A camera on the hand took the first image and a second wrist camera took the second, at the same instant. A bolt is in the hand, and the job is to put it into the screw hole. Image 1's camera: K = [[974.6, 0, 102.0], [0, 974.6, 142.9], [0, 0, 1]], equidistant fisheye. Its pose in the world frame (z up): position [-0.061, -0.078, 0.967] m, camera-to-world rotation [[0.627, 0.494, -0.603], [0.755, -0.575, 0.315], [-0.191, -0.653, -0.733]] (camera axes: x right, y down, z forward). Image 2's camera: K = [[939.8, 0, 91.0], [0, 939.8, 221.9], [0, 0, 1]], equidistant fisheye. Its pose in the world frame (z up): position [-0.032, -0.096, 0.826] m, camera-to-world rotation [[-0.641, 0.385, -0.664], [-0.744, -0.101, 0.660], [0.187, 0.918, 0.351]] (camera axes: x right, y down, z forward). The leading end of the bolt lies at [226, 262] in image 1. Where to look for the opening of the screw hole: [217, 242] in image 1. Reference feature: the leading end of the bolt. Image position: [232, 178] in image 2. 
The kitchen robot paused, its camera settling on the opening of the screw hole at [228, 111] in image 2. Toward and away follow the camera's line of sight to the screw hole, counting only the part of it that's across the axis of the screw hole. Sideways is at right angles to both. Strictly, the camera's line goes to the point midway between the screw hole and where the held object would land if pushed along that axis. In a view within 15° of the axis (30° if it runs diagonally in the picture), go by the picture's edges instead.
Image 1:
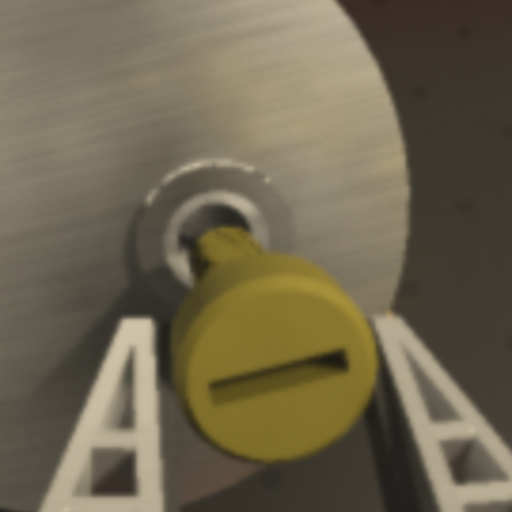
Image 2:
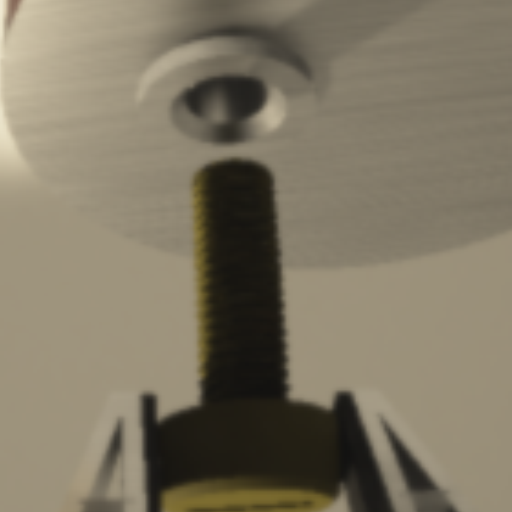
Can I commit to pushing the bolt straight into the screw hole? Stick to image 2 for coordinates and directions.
Yes. It's lined up and straight, so slide it straight in.
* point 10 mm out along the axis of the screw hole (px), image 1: [225, 262]
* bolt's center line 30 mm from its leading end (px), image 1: [263, 343]
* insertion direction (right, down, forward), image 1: [0.01, -0.15, 0.99]
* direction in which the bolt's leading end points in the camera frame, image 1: [0.00, -0.15, 0.99]
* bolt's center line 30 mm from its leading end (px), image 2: [246, 424]
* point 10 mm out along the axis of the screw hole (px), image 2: [233, 179]
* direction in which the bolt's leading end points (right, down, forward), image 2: [0.02, -0.87, 0.49]
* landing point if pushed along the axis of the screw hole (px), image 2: [226, 111]
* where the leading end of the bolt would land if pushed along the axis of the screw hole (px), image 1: [218, 243]
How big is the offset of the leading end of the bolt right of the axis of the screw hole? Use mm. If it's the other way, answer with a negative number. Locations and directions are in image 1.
0.1
